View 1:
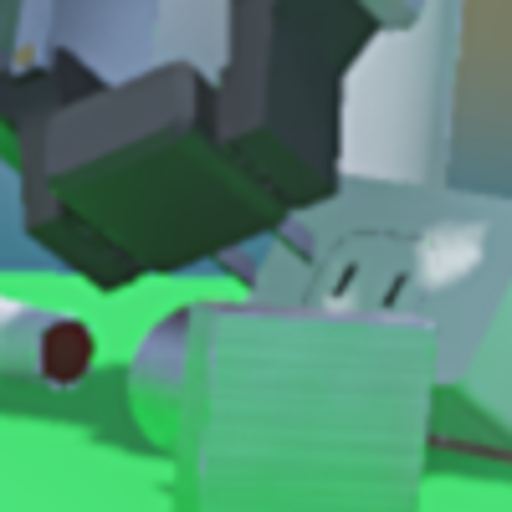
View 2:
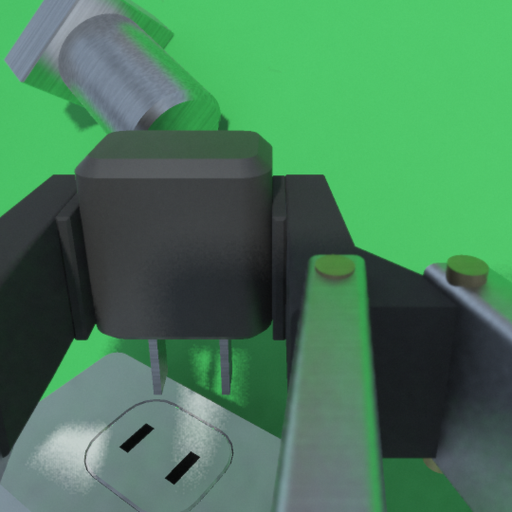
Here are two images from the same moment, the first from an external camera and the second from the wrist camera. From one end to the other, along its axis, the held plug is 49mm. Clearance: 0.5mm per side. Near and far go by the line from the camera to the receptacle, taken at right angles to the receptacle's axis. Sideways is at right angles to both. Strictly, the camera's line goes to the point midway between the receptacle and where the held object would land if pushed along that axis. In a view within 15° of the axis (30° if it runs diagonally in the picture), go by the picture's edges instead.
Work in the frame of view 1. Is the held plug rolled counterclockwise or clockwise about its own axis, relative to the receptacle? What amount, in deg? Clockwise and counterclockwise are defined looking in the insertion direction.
Counterclockwise, 34 degrees
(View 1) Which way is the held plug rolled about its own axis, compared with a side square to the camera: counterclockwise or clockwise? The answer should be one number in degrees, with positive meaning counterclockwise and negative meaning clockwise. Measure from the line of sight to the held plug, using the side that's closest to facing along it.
-35
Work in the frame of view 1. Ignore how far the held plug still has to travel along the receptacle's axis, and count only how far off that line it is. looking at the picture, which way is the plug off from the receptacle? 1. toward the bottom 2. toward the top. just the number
1
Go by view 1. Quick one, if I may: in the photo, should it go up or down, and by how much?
Up, 7.2 mm
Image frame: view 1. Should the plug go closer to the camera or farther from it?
Closer
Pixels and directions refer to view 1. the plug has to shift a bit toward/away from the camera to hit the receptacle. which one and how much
toward, 3.0 mm
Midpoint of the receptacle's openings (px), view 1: (369, 285)
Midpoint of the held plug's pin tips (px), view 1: (283, 264)
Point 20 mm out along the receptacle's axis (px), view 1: (304, 229)
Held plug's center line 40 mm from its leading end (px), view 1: (143, 146)
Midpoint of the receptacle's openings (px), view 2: (159, 452)
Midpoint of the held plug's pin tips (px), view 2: (194, 384)
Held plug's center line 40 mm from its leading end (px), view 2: (181, 192)
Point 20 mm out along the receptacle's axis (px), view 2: (151, 371)
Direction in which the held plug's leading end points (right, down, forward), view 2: [0.00, 0.93, 0.36]
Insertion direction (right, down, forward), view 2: [0.00, 0.93, 0.36]
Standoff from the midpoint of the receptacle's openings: 15.6 mm
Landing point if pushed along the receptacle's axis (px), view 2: (198, 445)
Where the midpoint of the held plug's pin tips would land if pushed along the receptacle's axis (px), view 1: (334, 307)
